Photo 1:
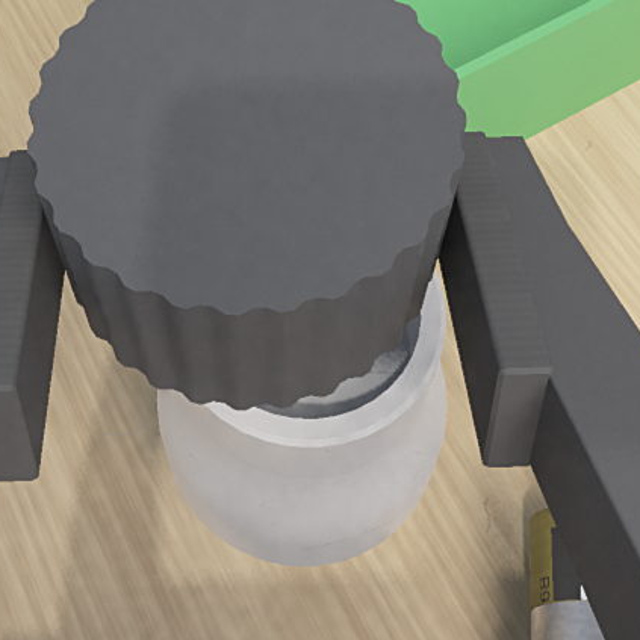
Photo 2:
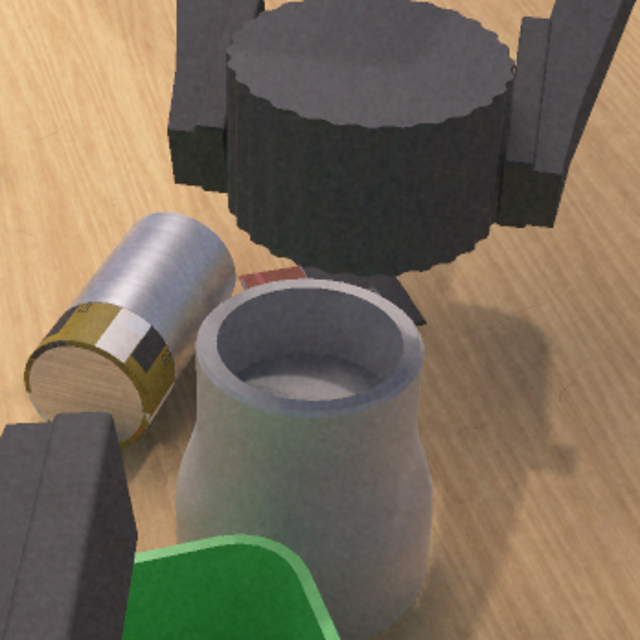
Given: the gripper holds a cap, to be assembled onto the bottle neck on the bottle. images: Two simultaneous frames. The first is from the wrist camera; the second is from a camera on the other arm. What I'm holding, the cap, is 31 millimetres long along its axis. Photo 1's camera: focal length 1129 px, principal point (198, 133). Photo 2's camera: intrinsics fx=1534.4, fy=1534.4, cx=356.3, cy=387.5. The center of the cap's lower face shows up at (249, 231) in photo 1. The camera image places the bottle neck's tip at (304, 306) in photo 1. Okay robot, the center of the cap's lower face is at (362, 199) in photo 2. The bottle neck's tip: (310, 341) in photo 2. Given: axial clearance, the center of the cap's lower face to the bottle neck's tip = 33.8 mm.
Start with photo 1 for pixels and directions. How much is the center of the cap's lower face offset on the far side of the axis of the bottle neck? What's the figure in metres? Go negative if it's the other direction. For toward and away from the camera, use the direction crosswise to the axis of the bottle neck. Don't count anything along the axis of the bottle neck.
-0.0035

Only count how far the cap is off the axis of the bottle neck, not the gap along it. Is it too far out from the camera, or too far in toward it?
Too far in toward the camera, 3.5 mm.
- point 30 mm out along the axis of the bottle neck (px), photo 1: (308, 223)
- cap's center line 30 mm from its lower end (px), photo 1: (244, 114)
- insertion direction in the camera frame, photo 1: [0.06, 0.54, 0.84]
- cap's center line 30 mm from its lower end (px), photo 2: (370, 59)
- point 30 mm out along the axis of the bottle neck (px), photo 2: (314, 218)
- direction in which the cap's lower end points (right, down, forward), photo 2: [-0.05, 0.78, 0.63]
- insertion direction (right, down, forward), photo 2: [-0.05, 0.78, 0.63]
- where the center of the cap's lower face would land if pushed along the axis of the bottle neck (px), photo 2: (354, 338)
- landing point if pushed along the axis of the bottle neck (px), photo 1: (253, 325)
